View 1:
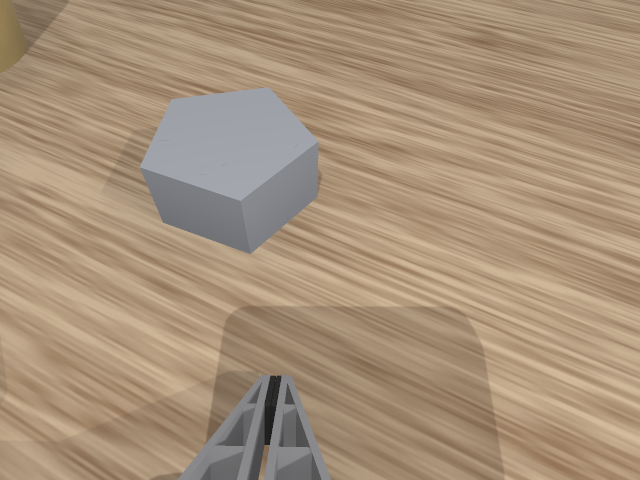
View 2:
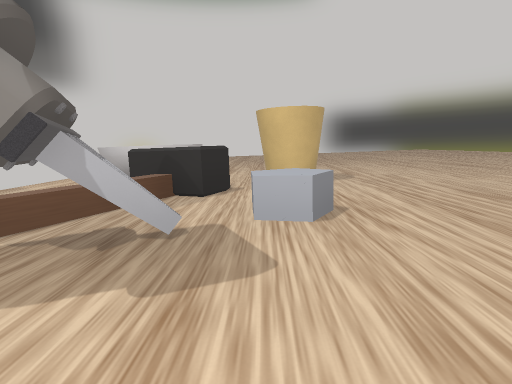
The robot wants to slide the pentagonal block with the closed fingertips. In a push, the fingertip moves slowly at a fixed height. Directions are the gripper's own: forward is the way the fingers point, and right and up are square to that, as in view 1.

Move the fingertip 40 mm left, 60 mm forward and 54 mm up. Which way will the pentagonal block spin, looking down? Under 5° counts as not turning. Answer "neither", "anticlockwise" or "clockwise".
clockwise

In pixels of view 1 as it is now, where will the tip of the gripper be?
(187, 178)

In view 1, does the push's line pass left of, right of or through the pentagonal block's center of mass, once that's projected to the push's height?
Left of it

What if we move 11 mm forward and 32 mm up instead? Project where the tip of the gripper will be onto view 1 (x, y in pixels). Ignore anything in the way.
(280, 269)

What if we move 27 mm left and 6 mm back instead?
(170, 404)

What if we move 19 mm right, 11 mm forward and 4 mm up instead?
(343, 364)

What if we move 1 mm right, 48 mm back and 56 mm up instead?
(250, 209)
